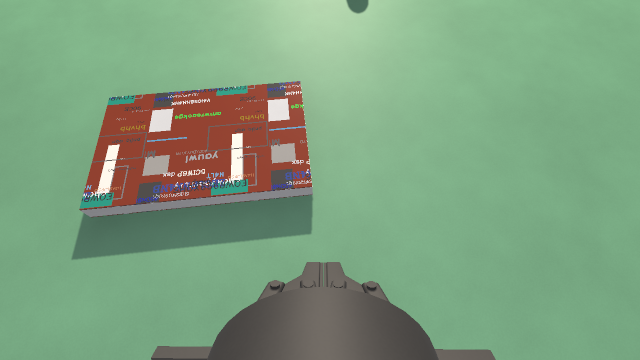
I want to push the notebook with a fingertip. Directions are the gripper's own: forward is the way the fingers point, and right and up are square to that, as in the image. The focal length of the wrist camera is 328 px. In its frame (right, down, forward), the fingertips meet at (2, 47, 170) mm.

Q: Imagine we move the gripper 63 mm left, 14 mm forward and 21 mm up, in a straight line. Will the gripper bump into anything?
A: No

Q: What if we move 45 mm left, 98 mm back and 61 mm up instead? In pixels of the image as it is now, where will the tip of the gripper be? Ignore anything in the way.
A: (63, 333)
